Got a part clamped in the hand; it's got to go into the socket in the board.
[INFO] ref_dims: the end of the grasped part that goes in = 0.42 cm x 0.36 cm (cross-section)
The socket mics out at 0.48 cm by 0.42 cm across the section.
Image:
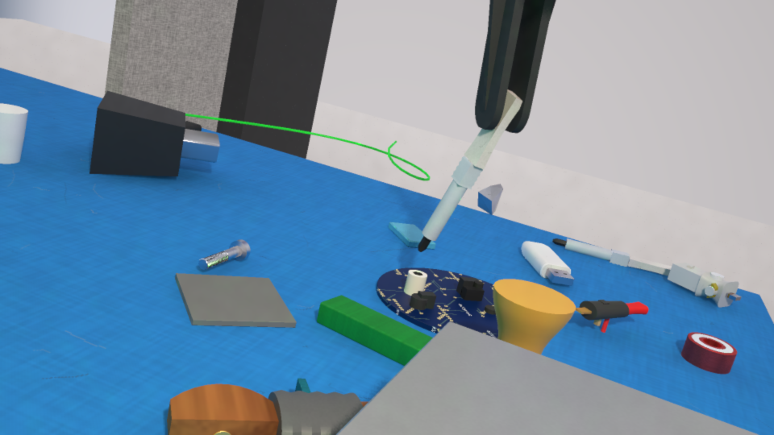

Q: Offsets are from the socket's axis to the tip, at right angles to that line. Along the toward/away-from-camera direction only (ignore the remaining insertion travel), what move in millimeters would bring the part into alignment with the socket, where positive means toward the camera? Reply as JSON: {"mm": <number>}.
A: {"mm": 6.2}

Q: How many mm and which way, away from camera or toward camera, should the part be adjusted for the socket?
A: 6.2 mm toward the camera.

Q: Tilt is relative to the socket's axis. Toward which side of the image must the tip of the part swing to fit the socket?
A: Right

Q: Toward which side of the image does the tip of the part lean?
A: Left

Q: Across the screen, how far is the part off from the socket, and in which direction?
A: 1.7 mm to the left

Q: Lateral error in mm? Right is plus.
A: -1.7 mm

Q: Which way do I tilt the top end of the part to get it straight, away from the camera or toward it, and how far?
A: Away from the camera, 4 degrees

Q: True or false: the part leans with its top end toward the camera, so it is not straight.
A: True
